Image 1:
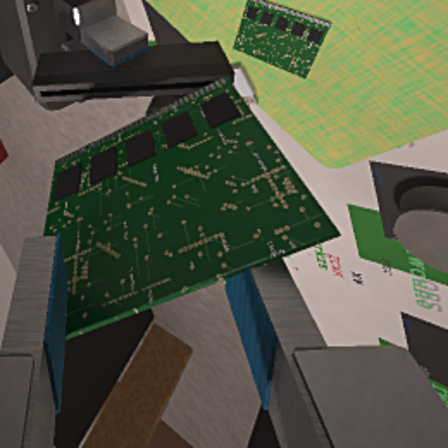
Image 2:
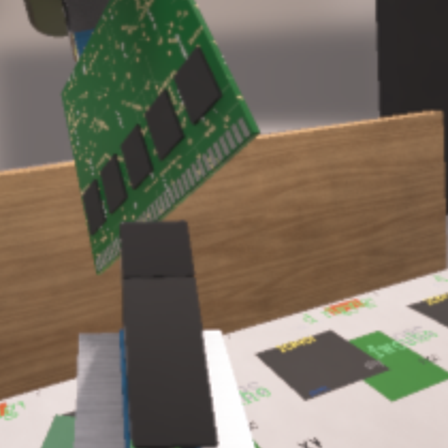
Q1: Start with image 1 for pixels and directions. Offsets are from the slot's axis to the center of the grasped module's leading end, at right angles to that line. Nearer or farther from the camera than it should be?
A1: farther
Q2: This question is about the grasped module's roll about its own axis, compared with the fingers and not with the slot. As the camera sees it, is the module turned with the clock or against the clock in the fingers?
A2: against
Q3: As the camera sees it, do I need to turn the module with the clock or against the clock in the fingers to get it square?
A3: with
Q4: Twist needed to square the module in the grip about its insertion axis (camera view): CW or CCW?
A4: CW
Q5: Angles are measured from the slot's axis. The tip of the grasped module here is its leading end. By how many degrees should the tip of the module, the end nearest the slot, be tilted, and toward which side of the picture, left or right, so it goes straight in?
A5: 2° to the right
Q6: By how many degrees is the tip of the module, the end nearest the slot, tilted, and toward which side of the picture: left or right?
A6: 2° to the left
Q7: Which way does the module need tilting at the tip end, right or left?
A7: Right
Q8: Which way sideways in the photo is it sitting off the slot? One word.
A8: right
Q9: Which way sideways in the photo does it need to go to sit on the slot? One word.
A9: left
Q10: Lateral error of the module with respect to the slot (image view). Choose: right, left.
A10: Right
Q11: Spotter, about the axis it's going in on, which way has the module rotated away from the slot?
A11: Counterclockwise
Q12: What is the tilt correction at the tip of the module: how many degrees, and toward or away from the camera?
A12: 10° toward the camera
